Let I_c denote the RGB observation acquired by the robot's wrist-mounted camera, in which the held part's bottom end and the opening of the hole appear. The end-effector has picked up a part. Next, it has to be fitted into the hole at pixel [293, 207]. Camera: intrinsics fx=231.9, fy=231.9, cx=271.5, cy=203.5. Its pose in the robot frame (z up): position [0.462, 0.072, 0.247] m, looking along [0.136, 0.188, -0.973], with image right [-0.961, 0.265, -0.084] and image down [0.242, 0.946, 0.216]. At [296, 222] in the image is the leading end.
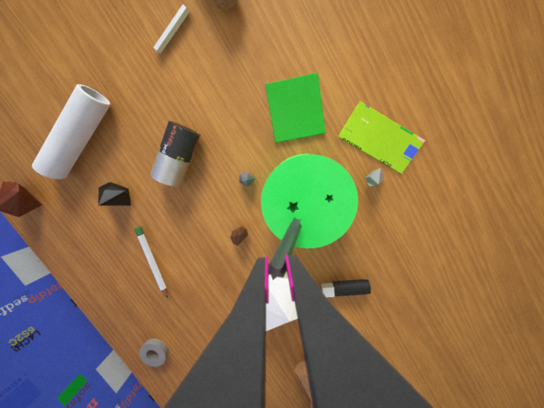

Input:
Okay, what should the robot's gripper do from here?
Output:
Swing the part's rear end 9° right, pivoting on its leading end. Twist it 11° counterclockwise, as seen from its rear end. Shift the part 2.5 mm left and 13.9 mm toward the camera. Then guide it straight in.
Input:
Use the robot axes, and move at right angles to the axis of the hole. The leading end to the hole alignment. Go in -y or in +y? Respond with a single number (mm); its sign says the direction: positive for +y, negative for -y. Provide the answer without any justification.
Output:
-14.2
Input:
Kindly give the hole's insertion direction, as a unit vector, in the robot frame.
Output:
[0.00, 0.00, -1.00]
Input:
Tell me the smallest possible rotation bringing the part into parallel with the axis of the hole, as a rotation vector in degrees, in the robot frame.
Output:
[-1, -9, 0]
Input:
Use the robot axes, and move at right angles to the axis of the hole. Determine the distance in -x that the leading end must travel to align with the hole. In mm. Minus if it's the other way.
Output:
0.3
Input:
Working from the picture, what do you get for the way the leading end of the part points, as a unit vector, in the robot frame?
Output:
[-0.16, 0.02, -0.99]
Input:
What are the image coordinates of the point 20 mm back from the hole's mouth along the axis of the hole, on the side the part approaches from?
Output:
[293, 212]
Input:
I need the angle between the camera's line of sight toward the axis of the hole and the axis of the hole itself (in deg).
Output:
13°
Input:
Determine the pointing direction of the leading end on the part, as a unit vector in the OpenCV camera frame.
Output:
[0.24, -0.24, 0.94]
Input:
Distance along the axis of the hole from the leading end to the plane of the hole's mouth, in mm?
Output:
Hard to tell when looking along the axis: about 0 to 14 mm. A side view would help.
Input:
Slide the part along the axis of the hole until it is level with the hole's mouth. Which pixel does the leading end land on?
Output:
[296, 221]
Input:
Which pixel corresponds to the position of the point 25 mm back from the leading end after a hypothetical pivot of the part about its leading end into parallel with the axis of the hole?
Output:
[297, 231]
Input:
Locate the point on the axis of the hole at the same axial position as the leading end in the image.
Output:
[293, 207]
